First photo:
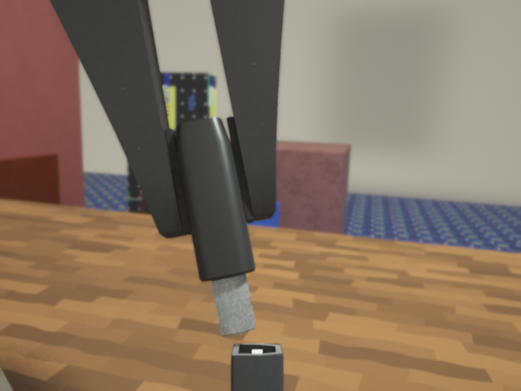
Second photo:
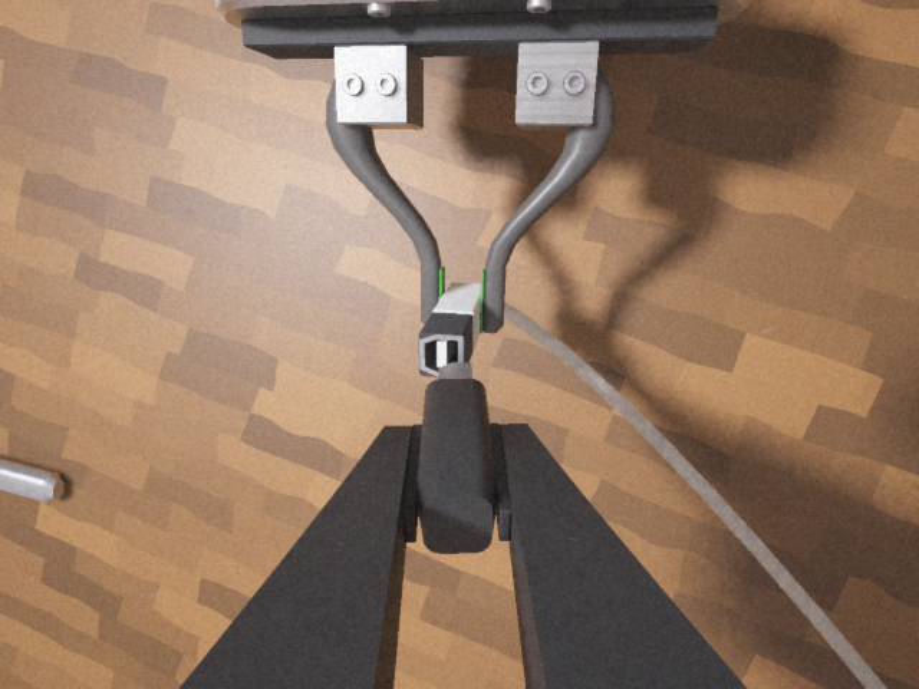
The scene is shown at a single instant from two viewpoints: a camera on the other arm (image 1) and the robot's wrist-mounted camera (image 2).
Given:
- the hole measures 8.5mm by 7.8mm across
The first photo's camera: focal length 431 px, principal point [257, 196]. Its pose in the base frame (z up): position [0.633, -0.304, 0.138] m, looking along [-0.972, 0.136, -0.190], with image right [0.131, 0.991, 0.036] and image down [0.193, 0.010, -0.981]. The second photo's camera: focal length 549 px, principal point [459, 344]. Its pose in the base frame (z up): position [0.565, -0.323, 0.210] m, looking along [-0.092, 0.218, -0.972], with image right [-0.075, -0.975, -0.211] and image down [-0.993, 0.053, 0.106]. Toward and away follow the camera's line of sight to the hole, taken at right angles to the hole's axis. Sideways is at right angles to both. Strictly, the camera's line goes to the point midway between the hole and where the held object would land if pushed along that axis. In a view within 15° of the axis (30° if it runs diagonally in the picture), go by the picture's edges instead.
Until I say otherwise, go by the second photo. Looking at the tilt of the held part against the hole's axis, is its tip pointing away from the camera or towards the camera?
Away
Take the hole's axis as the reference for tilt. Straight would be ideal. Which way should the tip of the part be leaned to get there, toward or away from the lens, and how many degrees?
Toward the lens, 5°
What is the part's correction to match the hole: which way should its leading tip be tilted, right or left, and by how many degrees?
Right, 10 degrees
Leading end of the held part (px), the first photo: [239, 330]
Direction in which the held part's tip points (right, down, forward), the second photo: [-0.01, -0.41, 0.91]
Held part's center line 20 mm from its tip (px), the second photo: [456, 426]
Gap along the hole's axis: 0.33 cm
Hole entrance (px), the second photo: [441, 356]
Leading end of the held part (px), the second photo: [455, 378]
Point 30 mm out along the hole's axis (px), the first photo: [257, 207]
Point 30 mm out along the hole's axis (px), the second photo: [405, 428]
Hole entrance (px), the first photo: [257, 349]
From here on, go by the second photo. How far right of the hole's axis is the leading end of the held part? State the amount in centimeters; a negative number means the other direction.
0.50
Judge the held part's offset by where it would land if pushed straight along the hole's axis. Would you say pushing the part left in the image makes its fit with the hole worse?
No
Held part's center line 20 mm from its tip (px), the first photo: [222, 240]
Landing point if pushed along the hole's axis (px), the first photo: [239, 345]
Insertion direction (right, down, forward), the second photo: [0.18, -0.41, 0.89]
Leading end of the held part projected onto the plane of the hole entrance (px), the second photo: [458, 371]
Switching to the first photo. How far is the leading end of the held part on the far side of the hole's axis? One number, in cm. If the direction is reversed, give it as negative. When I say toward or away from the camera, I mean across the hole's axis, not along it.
0.37
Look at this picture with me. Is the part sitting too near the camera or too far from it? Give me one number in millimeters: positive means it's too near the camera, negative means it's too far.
-3.7 mm
